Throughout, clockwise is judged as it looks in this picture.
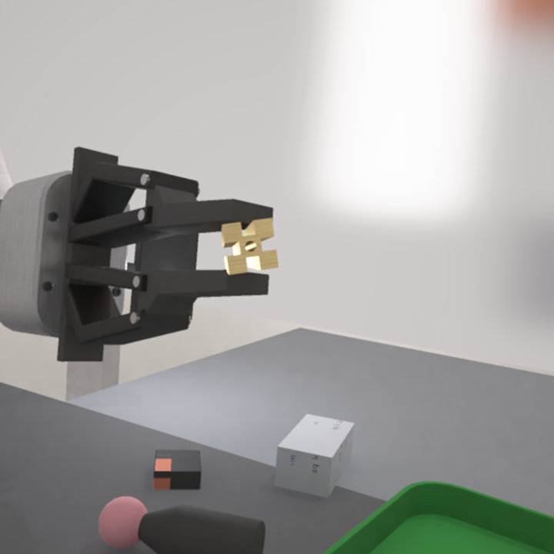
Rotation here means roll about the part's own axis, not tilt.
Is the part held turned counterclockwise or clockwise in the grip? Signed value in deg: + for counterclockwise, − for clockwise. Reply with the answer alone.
12

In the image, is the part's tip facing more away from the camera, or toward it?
Toward
